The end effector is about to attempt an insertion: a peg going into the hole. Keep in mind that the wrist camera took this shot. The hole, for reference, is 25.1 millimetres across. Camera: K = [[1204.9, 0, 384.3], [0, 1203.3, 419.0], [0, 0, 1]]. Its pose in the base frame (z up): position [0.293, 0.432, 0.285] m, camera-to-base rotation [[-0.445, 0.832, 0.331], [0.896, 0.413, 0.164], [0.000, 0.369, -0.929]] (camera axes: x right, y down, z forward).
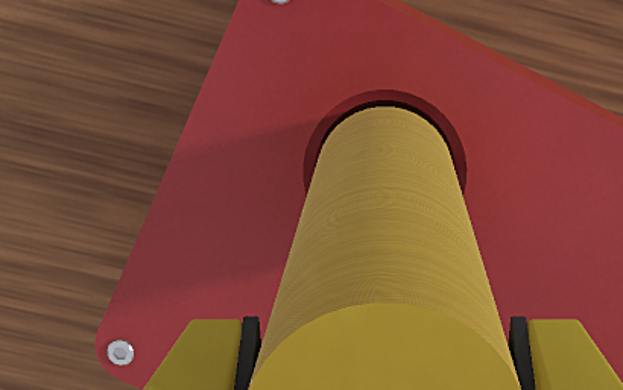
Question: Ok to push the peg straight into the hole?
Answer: Yes. It's lined up and straight, so slide it straight in.

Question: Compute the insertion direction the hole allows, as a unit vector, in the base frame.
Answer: [0.00, 0.00, -1.00]

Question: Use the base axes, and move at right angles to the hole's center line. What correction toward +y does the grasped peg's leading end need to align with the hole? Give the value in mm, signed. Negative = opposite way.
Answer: 0

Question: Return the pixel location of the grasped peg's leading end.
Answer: (384, 176)

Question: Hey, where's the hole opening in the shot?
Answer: (384, 173)

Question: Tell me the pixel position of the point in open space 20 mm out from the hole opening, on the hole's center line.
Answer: (384, 196)

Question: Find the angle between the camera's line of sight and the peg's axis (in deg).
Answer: 10.4

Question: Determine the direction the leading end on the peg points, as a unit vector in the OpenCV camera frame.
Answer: [0.00, -0.37, 0.93]

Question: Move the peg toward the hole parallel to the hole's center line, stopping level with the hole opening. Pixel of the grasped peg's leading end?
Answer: (384, 174)
